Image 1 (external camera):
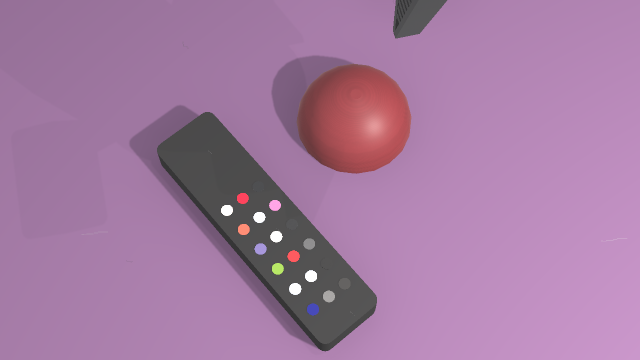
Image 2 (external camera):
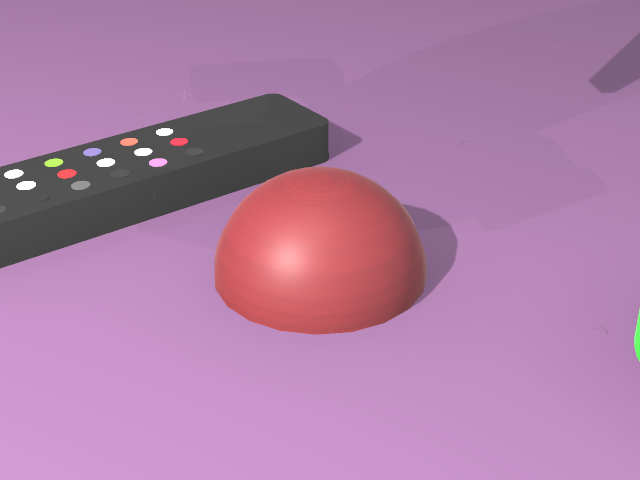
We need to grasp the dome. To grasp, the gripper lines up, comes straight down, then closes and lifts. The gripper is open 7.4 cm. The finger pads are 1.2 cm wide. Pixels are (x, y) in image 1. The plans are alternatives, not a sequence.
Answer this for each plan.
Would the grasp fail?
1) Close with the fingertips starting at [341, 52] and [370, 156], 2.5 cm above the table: Yes.
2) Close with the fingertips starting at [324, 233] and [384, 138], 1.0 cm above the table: Yes.
